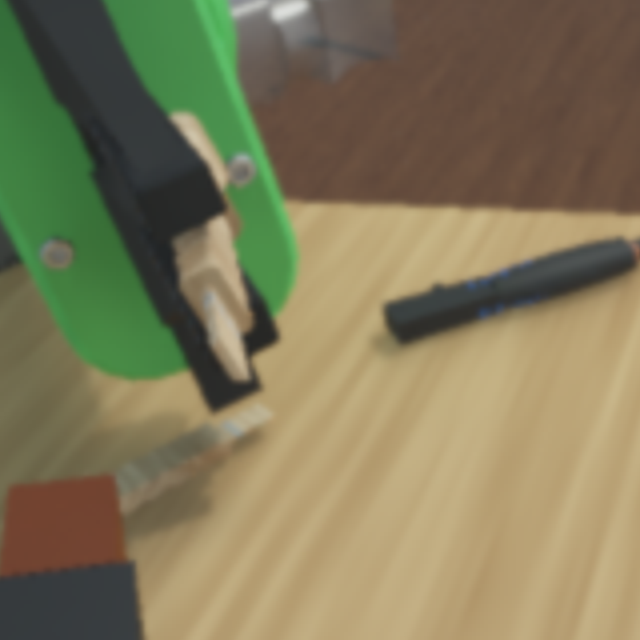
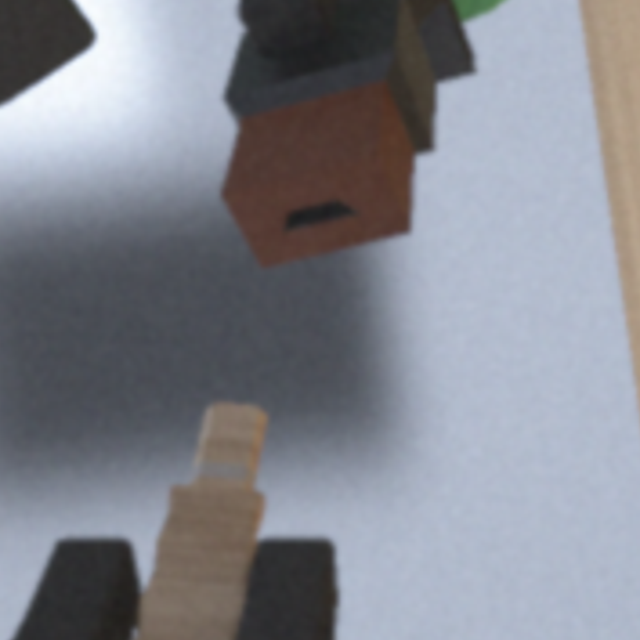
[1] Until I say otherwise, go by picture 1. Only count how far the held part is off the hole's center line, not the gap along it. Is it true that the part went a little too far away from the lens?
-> No
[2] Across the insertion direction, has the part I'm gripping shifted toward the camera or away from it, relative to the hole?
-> It has shifted toward the camera.
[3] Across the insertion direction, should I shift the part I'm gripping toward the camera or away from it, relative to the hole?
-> I should shift it away from the camera.
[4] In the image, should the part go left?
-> Yes
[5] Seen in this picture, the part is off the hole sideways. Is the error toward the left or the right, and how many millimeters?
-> Toward the right, 14.3 mm
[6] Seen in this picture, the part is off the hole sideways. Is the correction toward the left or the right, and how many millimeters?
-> Toward the left, 14.3 mm
